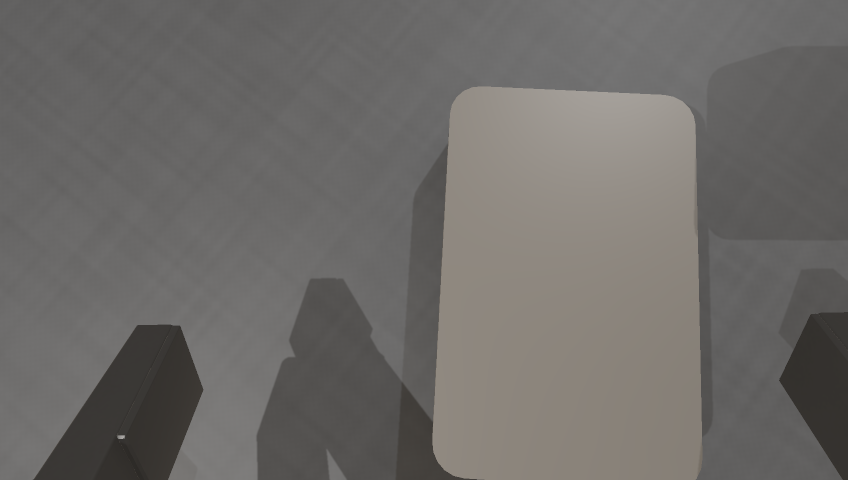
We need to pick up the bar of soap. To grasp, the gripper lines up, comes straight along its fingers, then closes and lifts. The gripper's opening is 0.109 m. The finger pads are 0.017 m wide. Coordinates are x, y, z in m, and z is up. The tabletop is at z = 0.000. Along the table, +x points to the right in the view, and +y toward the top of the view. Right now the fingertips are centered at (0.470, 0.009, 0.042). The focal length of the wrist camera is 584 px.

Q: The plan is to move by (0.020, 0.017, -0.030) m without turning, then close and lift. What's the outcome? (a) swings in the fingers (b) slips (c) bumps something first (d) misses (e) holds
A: e
